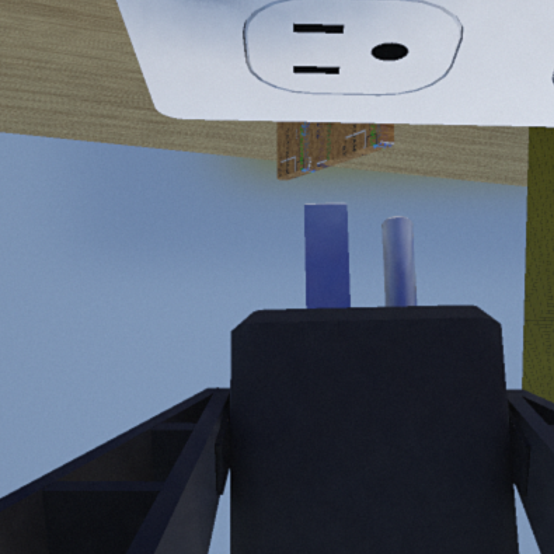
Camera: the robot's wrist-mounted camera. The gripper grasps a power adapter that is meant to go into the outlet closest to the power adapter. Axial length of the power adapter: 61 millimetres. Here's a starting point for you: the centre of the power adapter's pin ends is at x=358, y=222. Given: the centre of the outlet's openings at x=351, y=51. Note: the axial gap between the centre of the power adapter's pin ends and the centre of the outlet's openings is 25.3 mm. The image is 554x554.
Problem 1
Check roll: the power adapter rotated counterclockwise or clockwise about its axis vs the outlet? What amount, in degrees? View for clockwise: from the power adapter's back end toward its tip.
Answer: counterclockwise, 1.9°

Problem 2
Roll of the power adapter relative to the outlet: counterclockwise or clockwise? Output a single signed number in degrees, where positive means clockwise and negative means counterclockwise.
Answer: -1.9

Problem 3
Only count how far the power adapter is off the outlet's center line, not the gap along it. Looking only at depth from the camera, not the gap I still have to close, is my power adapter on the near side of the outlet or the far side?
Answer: It's on the far side.

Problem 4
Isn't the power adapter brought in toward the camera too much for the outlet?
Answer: No

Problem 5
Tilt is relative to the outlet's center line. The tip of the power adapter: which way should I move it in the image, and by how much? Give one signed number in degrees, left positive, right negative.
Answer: -2.0°

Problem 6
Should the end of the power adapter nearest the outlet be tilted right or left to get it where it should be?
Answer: right

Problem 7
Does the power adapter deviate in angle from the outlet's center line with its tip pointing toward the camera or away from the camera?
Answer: away

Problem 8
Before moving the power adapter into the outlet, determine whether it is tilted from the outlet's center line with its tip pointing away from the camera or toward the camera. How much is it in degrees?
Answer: away, 7.7°
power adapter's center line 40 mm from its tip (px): x=368, y=480
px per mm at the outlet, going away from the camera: 3.2
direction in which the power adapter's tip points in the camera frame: [-0.03, -0.97, 0.25]
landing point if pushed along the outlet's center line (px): x=359, y=65
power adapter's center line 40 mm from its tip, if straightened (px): x=358, y=483
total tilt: 7.9°
